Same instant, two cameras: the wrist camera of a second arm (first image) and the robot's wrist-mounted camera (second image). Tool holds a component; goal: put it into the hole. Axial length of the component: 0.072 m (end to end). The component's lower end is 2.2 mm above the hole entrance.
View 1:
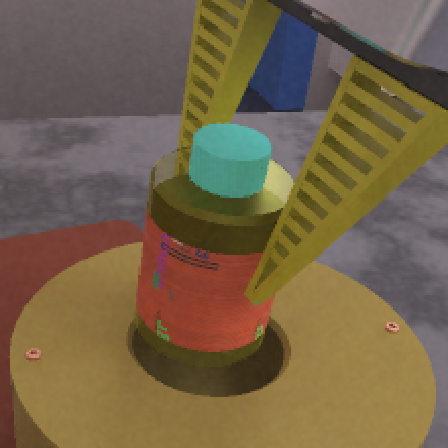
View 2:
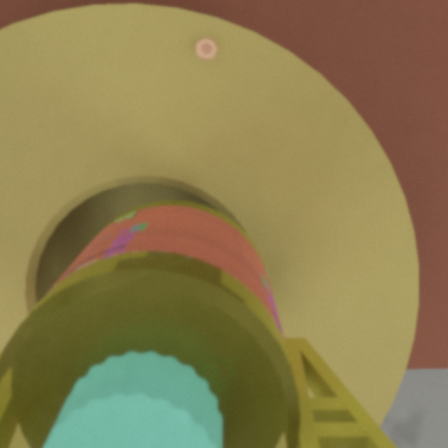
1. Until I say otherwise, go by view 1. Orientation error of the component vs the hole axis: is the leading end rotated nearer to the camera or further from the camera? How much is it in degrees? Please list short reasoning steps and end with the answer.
If it were straight, the component would be seen about 53° from end-on
It's seen about 49° from end-on
Its tail end leans 53 - 49 = 4° nearer to the camera, so its leading end points further from the camera
So: 4° further
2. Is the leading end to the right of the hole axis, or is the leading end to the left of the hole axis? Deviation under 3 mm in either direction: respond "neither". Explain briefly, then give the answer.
Leading end at (199, 324), hole at (209, 340)
Gap along the axis ≈ 2.2 mm
Pushed straight in, it lands at (198, 329)
Its miss has a component of 11.8 px to the left
Scale that way ≈ 2.84 px/mm
Offset = 11.8 / 2.84 = 4.2 mm
So: Left
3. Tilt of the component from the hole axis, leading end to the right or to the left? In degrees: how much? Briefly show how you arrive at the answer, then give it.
Leading end at (199, 324)
50 mm back along its center line: (221, 205)
If it were straight, that would be at (213, 197)
The difference has a component of 9.1 px to the right
At about 3.2 px/mm, that's 9.1 / 3.2 = 2.8 mm
Its tail end leans asin(2.8 / 50) = 3° that way, so its leading end points to the left
So: 3° left
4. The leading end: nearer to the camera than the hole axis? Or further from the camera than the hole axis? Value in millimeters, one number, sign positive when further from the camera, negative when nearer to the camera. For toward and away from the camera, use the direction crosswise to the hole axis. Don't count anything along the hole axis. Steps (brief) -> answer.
View 1: leading end at (199, 324), hole at (209, 340)
View 2: leading end at (173, 291), hole at (145, 291)
Let g be the gap along the axis, d the offset away from view 1's camera, and s the offset to the right in view 1
s ≈ -4.1 mm
In view 1 it looks 5.1 mm out along the axis: 0.79 g + 0.61 d + 0.01 s = 5.1
In view 2 it looks 6.9 mm across the axis (right is positive): 0.88 d - 0.48 s = 6.9
Solving: g = 2.2 mm, d = 5.6 mm
So: 5.6
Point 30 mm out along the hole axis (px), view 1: (217, 268)
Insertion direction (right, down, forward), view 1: [-0.07, 0.83, 0.55]
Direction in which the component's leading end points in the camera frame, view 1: [-0.11, 0.78, 0.62]
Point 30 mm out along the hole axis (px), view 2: (141, 340)
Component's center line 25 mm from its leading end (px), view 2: (164, 332)
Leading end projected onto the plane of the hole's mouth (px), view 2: (173, 289)
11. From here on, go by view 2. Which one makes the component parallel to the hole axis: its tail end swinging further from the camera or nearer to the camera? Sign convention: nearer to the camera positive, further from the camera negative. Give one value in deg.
0
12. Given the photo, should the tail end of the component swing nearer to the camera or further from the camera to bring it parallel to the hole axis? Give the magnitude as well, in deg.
0°
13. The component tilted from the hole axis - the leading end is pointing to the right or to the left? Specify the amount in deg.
6° right
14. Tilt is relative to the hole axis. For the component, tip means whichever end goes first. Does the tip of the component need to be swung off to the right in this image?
No.
